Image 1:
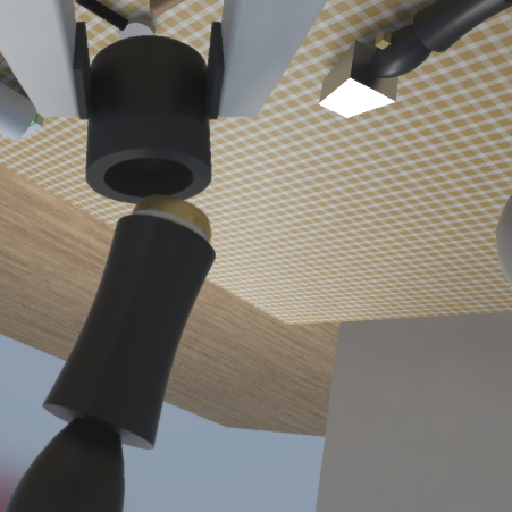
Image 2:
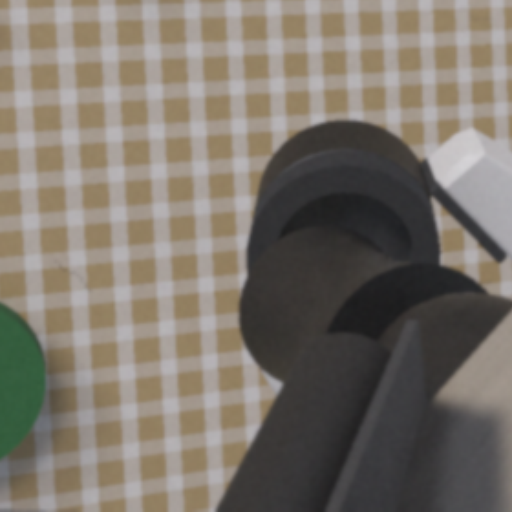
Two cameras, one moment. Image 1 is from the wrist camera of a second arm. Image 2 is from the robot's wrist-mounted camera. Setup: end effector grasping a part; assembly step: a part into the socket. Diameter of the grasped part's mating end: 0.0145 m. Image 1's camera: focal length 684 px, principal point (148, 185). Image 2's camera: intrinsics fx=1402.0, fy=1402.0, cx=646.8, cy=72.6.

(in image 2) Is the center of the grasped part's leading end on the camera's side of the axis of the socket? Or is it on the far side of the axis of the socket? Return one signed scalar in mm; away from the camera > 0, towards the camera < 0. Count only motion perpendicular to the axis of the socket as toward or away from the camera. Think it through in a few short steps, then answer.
Image 2: leading end at (308, 299), socket at (344, 257)
Image 1: leading end at (175, 214), socket at (148, 178)
Let g be the gap along the axis, d the offset away from image 2's camera, and s the offset to the right in image 2
s ≈ -4.0 mm
In image 2 it looks 4.6 mm out along the axis: 0.33 g + 0.94 d + 0.03 s = 4.6
In image 1 it looks 6.3 mm out along the axis: 0.9 g - 0.32 d - 0.31 s = 6.3
Solving: g = 6.6 mm, d = 2.7 mm
Final answer: 2.7

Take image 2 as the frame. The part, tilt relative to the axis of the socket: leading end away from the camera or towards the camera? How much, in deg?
away, 12 degrees

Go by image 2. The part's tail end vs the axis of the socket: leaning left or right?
right

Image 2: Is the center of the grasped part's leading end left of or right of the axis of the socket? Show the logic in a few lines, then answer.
Leading end at (308, 299), socket at (344, 257)
Gap along the axis ≈ 6.6 mm
Pushed straight in, it lands at (309, 279)
Its miss has a component of 34.6 px left
Scale that way ≈ 8.62 px/mm
Offset = 34.6 / 8.62 = 4.0 mm
Final answer: left
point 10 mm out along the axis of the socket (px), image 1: (148, 230)
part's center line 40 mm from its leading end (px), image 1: (93, 439)
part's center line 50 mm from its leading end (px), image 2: (464, 390)
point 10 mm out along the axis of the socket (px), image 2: (344, 287)
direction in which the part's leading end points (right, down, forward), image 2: [-0.47, -0.01, 0.88]
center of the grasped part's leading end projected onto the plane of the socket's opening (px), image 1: (175, 180)

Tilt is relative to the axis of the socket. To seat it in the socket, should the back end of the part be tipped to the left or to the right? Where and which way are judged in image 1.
right

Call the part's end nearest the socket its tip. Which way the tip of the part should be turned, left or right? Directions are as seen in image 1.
It should be turned to the left.
